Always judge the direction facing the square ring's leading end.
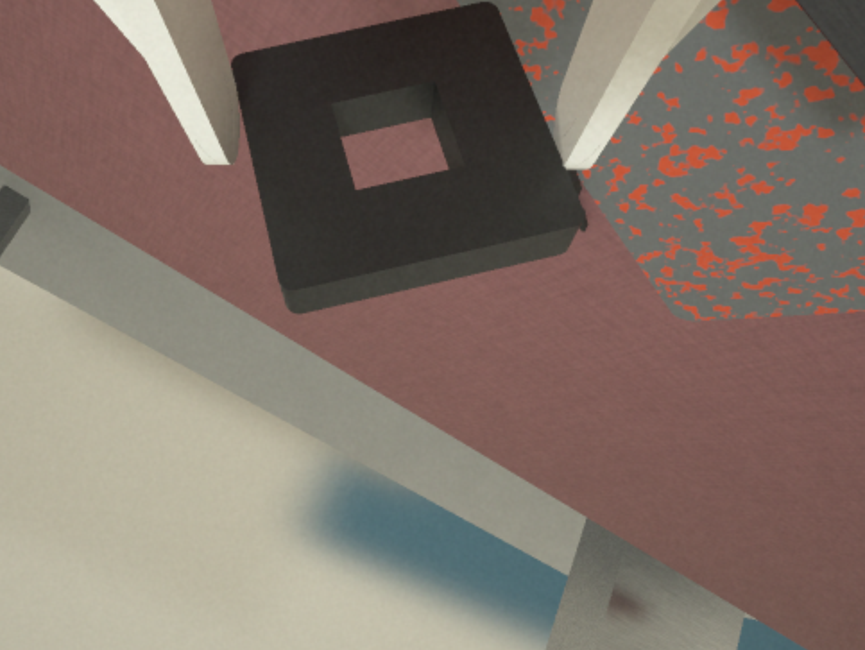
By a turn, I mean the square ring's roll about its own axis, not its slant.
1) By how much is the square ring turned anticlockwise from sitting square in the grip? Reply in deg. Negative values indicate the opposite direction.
-16
